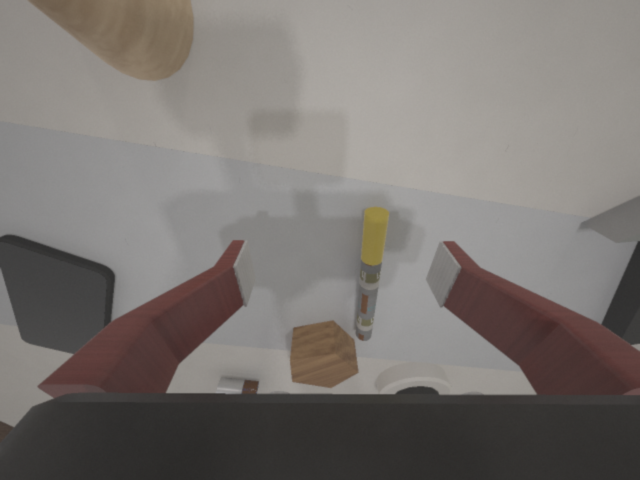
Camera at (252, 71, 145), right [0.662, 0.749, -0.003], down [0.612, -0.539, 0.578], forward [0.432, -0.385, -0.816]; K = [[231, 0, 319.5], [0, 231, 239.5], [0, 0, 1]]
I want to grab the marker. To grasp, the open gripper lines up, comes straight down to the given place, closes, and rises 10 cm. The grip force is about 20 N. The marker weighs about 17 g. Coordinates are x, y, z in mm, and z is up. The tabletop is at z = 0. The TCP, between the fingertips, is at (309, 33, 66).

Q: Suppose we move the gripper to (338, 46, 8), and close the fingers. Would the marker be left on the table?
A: No

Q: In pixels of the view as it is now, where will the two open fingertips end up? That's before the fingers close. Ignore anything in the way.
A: (317, 220) and (435, 220)

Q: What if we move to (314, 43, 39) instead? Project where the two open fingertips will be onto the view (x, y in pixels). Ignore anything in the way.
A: (283, 224) and (434, 224)

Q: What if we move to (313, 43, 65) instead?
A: (273, 252) and (456, 253)
